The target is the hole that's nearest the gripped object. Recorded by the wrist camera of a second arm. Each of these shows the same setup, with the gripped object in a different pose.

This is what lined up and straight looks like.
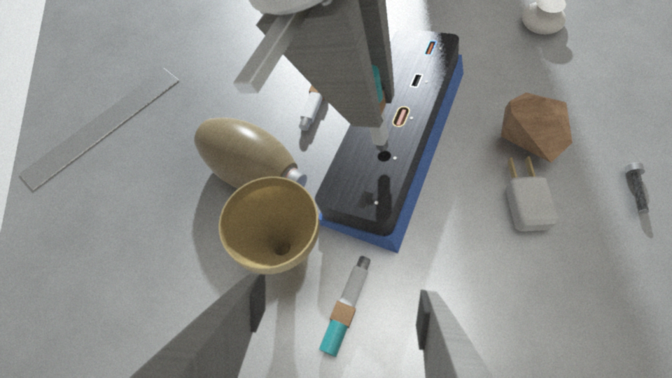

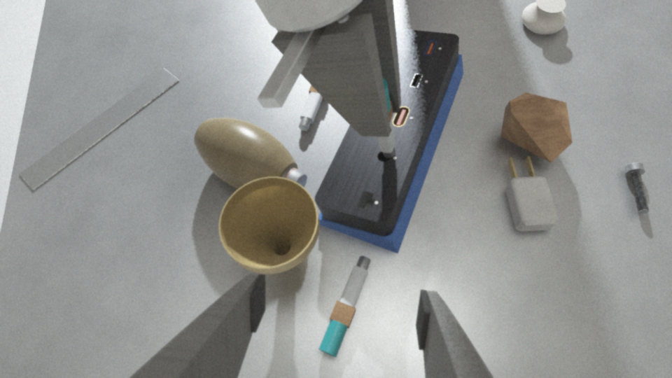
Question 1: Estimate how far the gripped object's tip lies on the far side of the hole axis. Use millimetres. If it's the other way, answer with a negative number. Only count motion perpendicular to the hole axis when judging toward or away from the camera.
1
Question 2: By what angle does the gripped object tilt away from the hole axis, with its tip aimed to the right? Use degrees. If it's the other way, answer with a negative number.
0
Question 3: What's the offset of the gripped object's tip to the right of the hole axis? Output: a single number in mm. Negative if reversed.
4
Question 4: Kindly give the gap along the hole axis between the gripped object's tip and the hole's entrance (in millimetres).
0 mm

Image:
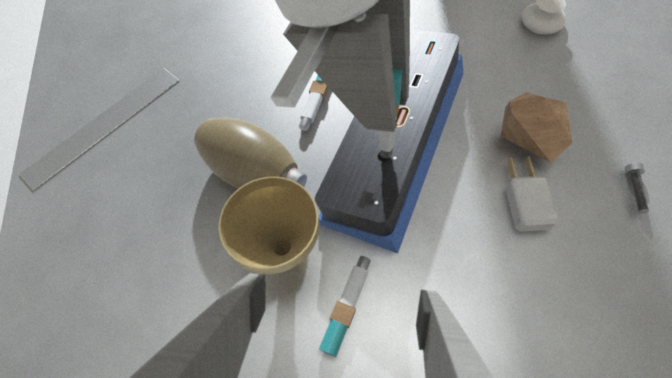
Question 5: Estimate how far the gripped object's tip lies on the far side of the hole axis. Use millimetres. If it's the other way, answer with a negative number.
-1
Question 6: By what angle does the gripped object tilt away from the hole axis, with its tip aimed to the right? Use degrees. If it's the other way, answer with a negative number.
-10
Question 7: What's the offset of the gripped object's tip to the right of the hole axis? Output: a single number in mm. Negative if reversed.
2
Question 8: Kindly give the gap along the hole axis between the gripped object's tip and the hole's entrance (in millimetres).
3 mm

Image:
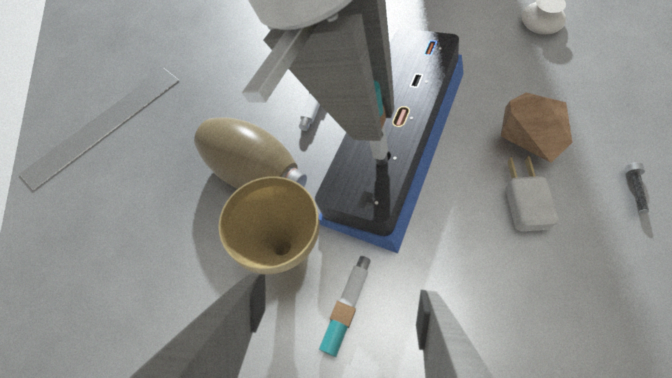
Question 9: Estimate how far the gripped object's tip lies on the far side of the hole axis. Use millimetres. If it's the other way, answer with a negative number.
-4
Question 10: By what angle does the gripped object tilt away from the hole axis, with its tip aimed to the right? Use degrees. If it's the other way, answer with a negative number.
-1
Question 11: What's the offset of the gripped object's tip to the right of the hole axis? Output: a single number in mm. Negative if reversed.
-2
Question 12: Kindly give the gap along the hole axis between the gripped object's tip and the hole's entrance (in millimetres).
1 mm

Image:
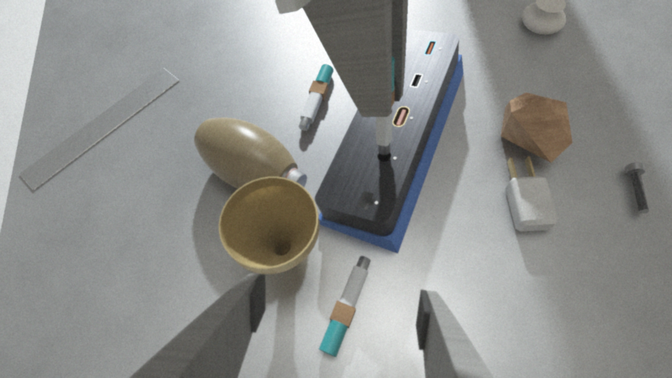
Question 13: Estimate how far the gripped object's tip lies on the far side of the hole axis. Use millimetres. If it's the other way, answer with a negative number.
1
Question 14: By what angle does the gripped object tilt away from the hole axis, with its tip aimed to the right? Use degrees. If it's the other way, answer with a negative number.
-9
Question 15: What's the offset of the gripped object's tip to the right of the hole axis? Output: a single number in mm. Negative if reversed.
1
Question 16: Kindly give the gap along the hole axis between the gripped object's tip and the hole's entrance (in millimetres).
3 mm

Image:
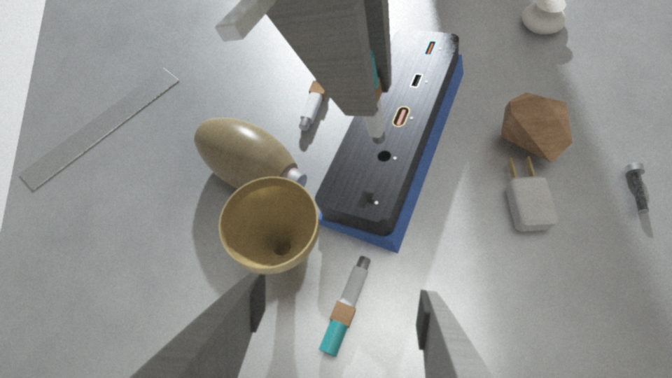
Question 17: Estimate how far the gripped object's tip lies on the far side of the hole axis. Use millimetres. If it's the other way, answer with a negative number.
-5
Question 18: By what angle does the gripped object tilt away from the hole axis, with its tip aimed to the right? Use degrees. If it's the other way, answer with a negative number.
0
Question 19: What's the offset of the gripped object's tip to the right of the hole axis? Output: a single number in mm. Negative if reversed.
-1
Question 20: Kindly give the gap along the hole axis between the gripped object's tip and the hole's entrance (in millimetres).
26 mm

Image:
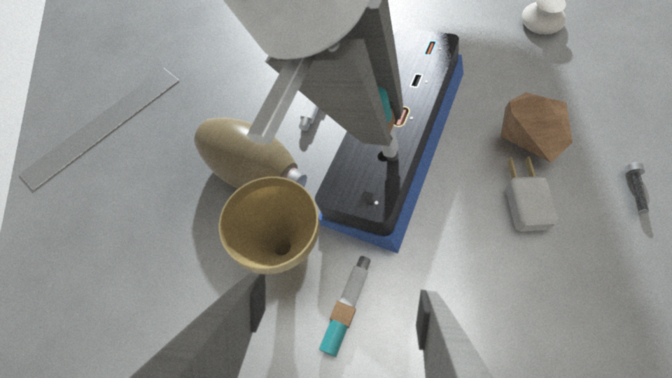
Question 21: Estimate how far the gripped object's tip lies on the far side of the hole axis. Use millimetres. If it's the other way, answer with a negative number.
-3
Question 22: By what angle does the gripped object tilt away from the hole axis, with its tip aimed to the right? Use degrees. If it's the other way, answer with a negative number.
3
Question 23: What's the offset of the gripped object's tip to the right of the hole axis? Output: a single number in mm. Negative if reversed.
5
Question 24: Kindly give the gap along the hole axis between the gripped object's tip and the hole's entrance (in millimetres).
1 mm

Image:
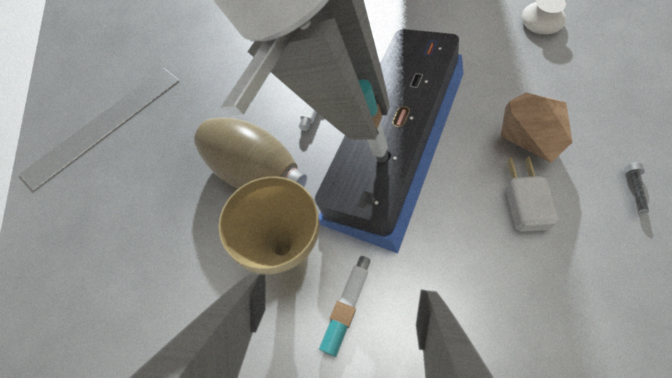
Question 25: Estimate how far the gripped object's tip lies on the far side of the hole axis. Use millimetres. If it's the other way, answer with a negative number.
-2
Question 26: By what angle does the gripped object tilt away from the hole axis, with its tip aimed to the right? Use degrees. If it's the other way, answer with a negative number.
4
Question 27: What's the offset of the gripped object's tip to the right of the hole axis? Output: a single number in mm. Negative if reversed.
-1
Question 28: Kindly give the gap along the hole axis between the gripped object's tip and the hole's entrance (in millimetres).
1 mm
